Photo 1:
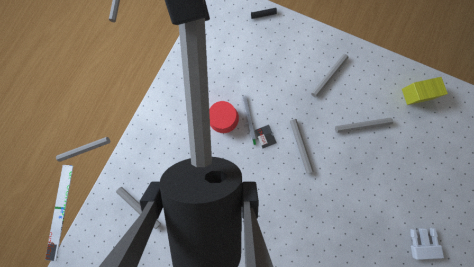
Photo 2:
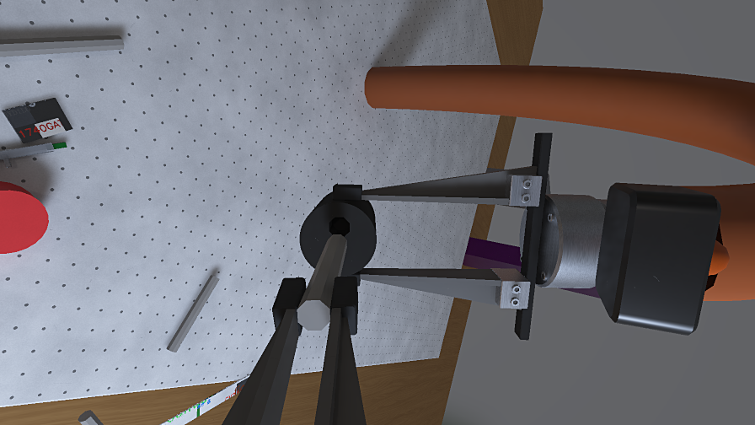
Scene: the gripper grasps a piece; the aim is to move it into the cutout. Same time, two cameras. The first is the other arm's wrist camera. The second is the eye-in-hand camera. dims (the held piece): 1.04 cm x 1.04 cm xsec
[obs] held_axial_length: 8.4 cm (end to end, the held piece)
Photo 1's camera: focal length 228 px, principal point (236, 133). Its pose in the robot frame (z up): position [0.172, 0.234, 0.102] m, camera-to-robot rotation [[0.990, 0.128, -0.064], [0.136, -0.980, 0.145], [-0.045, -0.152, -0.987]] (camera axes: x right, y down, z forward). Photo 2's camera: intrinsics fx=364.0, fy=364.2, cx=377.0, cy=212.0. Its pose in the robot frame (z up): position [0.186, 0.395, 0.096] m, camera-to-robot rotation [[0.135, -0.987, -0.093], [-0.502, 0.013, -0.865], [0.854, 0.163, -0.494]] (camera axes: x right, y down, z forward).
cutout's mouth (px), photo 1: (215, 176)
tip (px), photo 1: (201, 161)
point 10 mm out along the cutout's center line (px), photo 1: (215, 160)
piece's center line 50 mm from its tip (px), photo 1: (194, 63)
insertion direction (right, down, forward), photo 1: [0.00, 0.92, 0.40]
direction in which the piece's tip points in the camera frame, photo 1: [0.00, 0.92, 0.40]
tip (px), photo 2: (337, 243)
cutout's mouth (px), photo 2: (339, 227)
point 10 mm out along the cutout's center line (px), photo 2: (337, 231)
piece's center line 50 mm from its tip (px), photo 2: (326, 276)
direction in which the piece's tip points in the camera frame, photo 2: [-0.02, -0.19, 0.98]
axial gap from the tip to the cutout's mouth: 9 mm
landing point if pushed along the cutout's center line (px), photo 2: (338, 239)
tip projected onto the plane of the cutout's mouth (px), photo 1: (202, 176)

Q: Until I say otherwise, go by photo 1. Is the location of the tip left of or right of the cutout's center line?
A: left

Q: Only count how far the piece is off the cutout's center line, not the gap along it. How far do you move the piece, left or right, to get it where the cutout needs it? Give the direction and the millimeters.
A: 7 mm right

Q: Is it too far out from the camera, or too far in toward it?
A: Too far out from the camera, 1 mm.

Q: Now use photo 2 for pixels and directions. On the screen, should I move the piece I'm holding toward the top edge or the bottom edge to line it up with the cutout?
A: top

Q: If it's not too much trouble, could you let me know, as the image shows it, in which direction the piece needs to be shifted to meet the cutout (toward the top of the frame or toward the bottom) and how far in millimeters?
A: Toward the top of the frame, 7 mm
